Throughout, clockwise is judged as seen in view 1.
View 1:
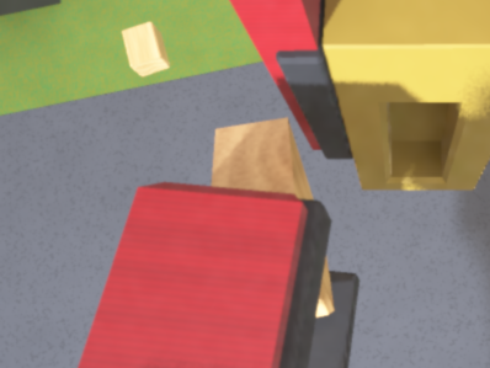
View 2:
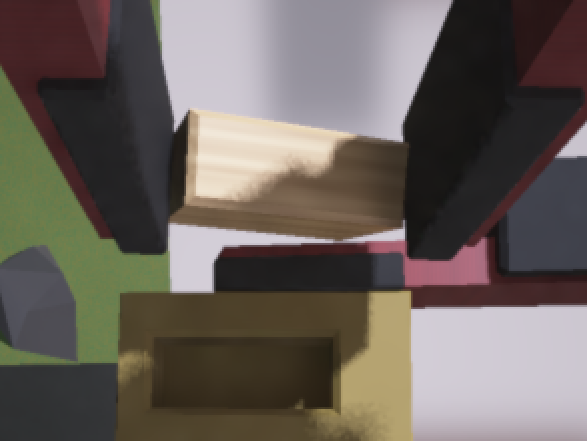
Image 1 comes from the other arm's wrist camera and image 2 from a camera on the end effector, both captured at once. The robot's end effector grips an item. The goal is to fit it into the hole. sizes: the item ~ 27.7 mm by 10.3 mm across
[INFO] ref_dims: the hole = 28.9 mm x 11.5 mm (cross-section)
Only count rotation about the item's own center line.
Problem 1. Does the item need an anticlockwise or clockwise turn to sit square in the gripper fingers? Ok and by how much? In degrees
3° anticlockwise
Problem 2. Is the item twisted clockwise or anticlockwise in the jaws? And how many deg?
3° clockwise
